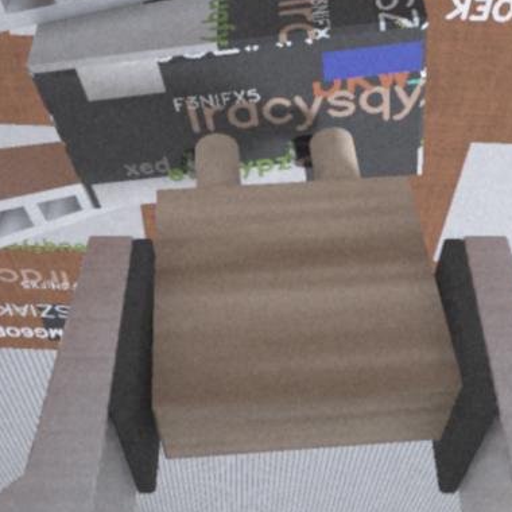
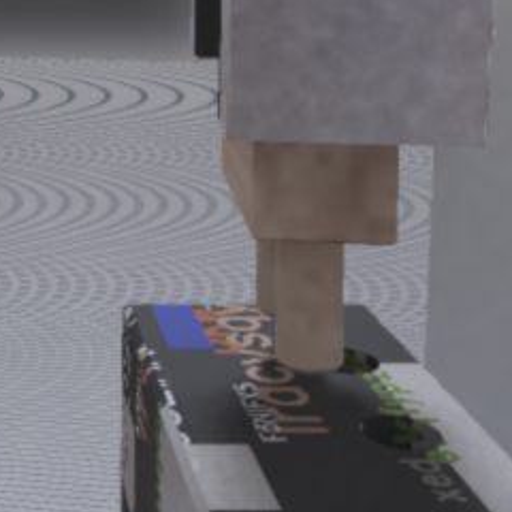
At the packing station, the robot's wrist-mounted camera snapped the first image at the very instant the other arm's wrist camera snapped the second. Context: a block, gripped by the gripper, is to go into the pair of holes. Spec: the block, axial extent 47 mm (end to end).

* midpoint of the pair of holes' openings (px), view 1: (254, 157)
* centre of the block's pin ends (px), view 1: (273, 143)
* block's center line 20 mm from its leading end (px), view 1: (285, 245)
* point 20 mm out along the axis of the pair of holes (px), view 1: (256, 253)
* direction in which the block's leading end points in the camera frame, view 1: [-0.08, -0.78, 0.62]
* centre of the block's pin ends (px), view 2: (295, 336)
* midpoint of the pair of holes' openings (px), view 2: (371, 393)
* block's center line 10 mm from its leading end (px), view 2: (297, 243)
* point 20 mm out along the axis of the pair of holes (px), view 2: (376, 204)
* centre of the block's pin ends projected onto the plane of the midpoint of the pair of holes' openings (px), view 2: (295, 378)
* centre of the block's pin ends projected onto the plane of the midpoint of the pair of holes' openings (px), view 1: (273, 123)
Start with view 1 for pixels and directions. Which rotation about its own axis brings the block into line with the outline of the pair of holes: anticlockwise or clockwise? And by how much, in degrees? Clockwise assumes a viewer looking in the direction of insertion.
7.4 deg anticlockwise
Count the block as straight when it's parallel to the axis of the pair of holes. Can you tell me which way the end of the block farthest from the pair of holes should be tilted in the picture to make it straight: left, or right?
Left
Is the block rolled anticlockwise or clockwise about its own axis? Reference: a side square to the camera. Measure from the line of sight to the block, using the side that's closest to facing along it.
clockwise
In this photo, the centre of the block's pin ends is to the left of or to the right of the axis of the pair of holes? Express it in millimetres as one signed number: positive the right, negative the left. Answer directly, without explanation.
+3.0
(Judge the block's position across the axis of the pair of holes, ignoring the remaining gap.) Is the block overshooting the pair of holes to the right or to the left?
right
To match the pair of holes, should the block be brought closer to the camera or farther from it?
Farther
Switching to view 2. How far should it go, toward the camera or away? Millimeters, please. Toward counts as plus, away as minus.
+1.6 mm
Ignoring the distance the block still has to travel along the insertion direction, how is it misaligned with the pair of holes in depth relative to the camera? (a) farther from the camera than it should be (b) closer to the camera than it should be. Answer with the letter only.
a
